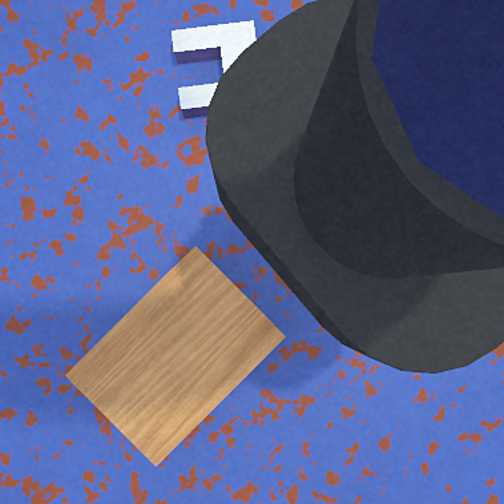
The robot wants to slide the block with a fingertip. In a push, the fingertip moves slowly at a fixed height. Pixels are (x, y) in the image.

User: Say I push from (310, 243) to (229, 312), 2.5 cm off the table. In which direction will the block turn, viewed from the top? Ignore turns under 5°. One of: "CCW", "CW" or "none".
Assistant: none
